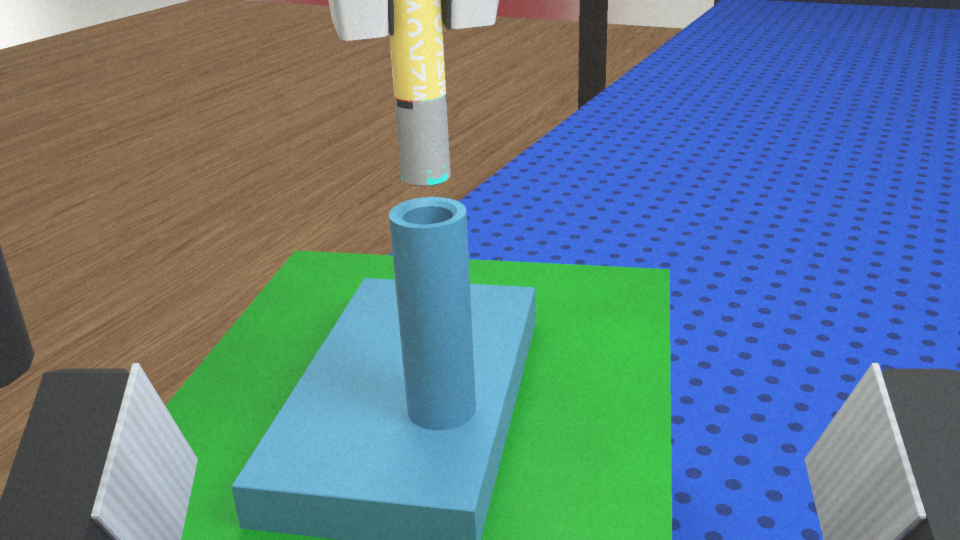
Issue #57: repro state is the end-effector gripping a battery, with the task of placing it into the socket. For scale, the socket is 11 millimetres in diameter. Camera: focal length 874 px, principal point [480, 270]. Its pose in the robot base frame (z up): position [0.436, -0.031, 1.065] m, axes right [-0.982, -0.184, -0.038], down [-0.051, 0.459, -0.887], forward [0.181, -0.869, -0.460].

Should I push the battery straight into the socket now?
Yes. It's lined up and straight, so push it straight in.
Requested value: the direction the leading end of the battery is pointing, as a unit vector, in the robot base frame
[0.00, 0.00, -1.00]
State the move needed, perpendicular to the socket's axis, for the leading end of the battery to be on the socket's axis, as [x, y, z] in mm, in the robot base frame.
[0.2, 0.0, 0.0]
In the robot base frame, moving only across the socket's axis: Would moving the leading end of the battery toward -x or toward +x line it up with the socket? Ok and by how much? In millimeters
0.2 mm +x
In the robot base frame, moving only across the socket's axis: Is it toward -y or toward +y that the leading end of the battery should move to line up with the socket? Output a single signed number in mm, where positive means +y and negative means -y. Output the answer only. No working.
0.0
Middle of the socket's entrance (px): [427, 212]
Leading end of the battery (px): [426, 177]
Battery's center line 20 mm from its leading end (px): [419, 85]
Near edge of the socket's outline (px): [428, 222]
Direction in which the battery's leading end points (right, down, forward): [0.04, 0.89, 0.46]
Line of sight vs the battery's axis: 69°
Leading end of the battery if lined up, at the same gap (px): [425, 177]
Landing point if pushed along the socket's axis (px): [428, 212]
